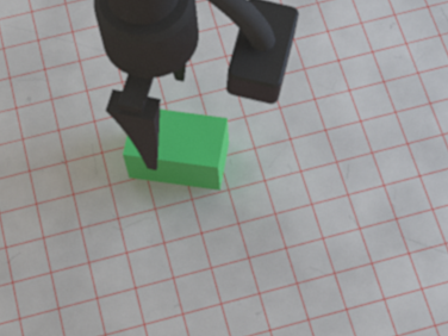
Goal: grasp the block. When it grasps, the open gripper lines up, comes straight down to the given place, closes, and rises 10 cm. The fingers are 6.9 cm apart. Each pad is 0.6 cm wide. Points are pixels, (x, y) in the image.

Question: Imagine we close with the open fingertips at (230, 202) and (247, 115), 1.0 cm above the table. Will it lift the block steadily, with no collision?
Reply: No.
